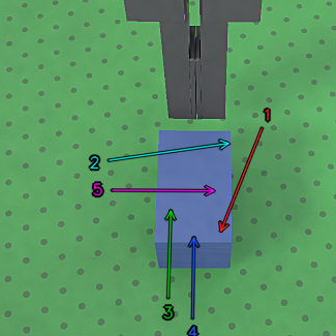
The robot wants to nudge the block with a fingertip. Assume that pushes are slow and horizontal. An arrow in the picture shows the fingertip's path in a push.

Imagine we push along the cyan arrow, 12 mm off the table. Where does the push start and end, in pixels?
From (108, 160) to (228, 143)

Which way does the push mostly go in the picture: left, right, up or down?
right

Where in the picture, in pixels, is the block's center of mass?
(194, 199)

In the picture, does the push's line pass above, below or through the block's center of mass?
Above it

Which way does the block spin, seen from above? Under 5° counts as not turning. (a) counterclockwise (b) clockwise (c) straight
b
